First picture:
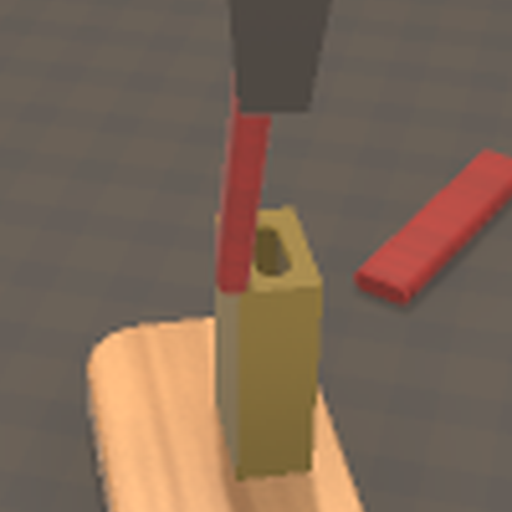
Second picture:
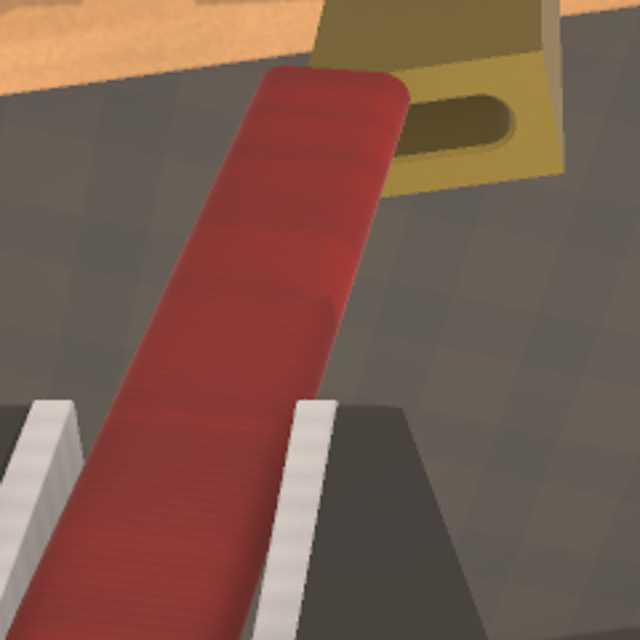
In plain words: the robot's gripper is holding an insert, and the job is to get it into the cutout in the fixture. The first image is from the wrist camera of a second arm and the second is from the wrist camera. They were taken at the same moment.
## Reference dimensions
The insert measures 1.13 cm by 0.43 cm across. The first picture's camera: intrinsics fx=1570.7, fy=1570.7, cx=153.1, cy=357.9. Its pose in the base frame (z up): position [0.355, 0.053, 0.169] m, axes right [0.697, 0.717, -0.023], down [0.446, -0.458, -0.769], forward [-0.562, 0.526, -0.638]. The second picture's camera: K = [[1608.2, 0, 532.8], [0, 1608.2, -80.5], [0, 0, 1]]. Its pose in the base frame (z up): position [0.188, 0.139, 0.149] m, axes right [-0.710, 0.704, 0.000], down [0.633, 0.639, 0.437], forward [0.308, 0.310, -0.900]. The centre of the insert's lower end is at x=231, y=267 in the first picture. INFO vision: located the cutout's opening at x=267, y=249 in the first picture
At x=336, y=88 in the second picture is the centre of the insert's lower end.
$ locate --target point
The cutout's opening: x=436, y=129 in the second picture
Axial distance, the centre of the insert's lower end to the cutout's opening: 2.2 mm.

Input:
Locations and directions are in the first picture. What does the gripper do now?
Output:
Swing the insert's rear end 5° left and 7° to the far side, pivoting on its tip. Twist it 9° counterclockwise, as seen from its rear end. Move the insert 4.7 mm right and 7.4 mm to the far side. Then guide it straight in.
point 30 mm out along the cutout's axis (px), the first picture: x=272, y=49
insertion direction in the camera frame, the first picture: [0.02, 0.77, 0.64]
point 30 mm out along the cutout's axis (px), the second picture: x=408, y=407
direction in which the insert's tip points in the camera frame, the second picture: [0.12, -0.50, 0.86]
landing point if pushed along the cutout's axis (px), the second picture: x=339, y=72
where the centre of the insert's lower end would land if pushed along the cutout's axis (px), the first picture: x=231, y=281

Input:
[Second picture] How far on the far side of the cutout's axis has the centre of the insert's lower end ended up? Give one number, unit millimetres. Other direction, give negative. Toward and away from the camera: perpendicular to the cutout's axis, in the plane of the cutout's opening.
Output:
-3.8

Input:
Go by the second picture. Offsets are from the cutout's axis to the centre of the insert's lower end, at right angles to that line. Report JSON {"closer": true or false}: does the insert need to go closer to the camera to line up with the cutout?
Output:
{"closer": false}
